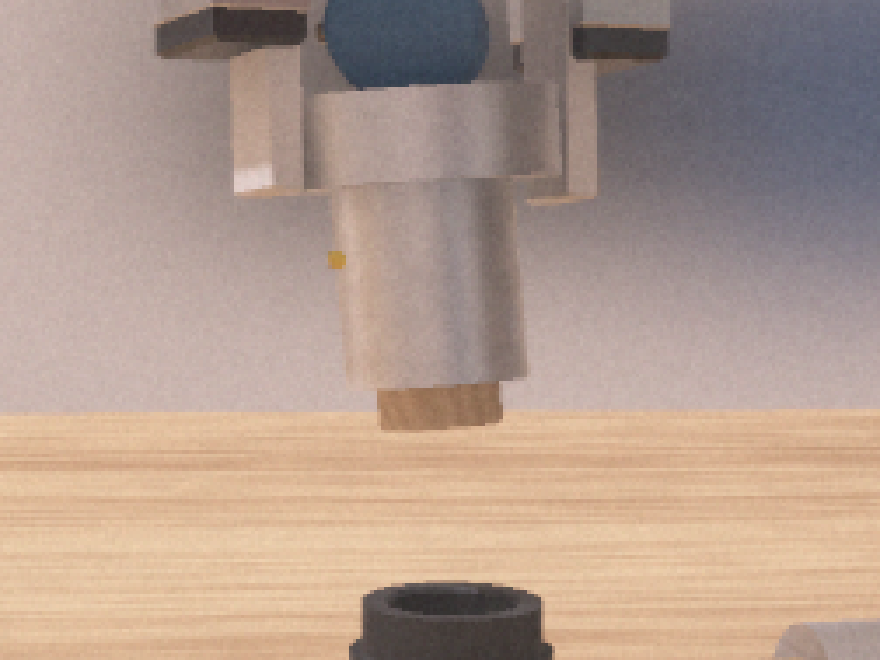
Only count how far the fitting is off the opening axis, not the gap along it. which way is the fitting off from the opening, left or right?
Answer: left
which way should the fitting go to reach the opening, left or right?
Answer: right
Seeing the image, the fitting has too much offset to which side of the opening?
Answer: The left
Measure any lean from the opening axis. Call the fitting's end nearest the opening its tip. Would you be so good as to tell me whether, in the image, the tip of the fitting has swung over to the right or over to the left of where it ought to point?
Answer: It has swung 5.0° over to the right.
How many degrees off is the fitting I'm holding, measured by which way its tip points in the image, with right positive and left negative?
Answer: 5.0°
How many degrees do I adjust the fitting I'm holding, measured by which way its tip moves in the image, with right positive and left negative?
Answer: -5.0°
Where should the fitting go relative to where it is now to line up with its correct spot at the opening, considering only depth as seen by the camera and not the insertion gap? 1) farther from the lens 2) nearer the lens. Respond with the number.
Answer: 2
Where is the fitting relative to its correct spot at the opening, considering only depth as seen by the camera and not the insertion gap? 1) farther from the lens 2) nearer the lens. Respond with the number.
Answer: 1
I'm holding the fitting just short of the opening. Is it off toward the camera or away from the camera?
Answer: It's off away from the camera.
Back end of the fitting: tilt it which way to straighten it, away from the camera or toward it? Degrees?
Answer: Toward the camera, 6.8°
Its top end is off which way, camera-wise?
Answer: Away from the camera.
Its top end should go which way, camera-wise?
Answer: Toward the camera.
